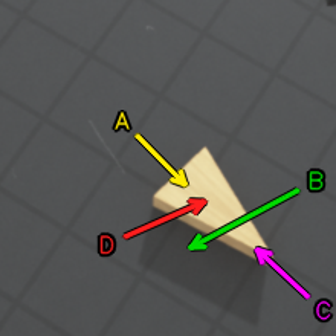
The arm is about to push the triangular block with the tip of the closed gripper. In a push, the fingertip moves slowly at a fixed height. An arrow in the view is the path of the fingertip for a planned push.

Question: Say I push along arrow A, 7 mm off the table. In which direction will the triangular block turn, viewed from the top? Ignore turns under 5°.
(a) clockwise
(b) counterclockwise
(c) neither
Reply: c
